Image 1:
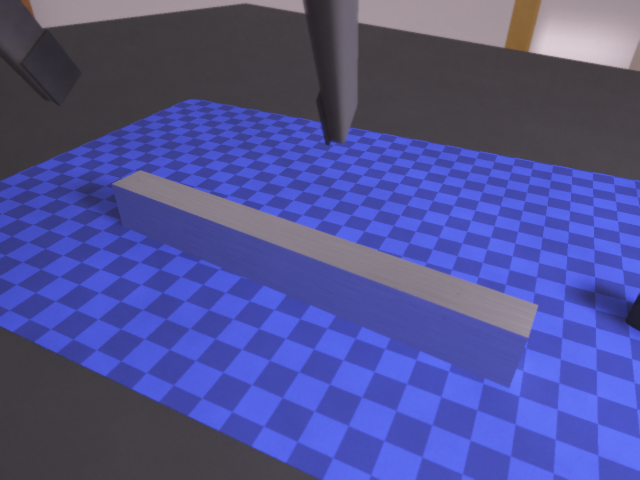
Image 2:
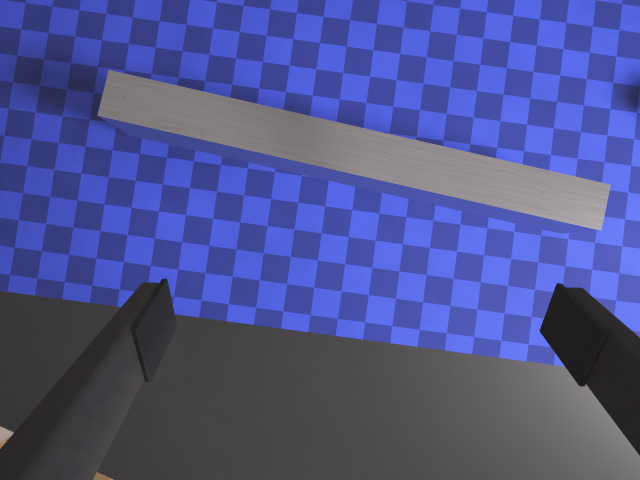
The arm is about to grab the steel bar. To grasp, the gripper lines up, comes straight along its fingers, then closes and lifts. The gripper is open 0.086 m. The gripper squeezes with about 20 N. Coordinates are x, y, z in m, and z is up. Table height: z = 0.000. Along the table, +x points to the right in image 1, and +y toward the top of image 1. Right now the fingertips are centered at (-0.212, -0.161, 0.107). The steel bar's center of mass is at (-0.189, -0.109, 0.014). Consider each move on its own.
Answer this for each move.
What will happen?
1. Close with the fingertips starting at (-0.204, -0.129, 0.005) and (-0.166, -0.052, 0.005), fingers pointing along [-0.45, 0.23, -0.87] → It's held firmly, and lifts cleanly.
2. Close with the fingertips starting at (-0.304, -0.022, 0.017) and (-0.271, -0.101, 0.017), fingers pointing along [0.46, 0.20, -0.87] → It slips out as the fingers close.
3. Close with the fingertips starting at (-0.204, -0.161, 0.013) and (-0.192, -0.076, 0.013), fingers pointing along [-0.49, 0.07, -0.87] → It swings in the fingers, since they grip too far from its center of mass.
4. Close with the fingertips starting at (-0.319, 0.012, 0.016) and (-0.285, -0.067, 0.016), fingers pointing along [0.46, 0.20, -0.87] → A finger hits the steel bar on the way in.
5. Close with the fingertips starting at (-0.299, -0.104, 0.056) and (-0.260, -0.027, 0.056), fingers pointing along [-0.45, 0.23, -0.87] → The fingers miss it, and close on air.
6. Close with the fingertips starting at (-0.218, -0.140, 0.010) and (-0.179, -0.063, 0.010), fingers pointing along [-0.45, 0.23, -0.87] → It's held firmly, and lifts cleanly.
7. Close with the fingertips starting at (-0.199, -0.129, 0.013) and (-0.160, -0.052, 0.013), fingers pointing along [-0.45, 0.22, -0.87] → It's held firmly, and lifts cleanly.
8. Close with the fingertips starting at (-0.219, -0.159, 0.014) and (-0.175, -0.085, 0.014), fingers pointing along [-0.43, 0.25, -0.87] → It's held firmly, and lifts cleanly.
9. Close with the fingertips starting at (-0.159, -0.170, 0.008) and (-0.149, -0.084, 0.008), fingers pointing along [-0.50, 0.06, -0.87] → It swings in the fingers, since they grip too far from its center of mass.
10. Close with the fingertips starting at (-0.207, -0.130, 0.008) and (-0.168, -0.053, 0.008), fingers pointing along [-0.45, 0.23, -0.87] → It's held firmly, and lifts cleanly.
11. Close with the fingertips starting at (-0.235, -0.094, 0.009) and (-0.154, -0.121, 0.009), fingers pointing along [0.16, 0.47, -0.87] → A finger hits the steel bar on the way in.
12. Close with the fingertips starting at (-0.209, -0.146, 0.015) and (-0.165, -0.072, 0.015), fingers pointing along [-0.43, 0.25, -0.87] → It's held firmly, and lifts cleanly.
